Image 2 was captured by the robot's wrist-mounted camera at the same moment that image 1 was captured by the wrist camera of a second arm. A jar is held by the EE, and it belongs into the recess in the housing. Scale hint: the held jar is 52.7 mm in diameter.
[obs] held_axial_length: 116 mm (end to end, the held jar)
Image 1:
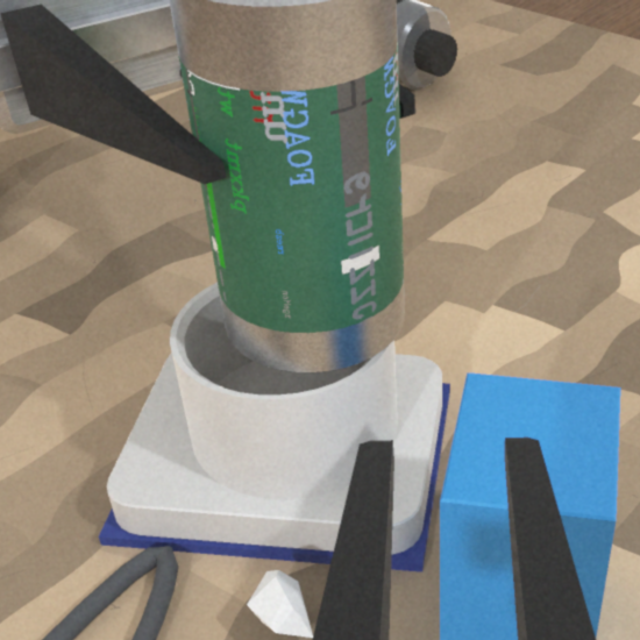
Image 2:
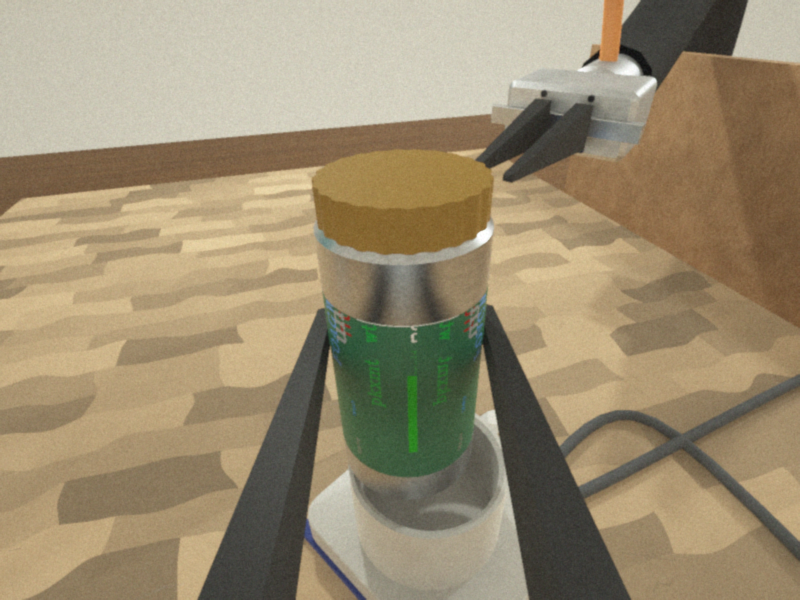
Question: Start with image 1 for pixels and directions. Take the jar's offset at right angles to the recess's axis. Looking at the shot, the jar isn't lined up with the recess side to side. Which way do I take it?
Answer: Left

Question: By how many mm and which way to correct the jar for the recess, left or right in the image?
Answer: 9.9 mm left

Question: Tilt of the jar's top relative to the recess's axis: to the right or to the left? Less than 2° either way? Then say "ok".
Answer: ok
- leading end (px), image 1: (316, 321)
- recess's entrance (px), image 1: (282, 326)
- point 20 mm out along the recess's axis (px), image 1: (275, 270)
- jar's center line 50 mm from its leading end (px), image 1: (301, 168)
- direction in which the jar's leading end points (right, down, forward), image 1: [0.00, 0.74, 0.67]
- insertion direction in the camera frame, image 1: [0.00, 0.74, 0.67]
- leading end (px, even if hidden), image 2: (408, 443)
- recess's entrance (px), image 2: (428, 458)
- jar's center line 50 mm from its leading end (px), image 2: (406, 354)
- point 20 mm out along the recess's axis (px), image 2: (428, 426)
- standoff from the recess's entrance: 1.9 mm
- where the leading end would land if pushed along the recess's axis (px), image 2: (408, 446)
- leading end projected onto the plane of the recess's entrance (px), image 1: (316, 326)
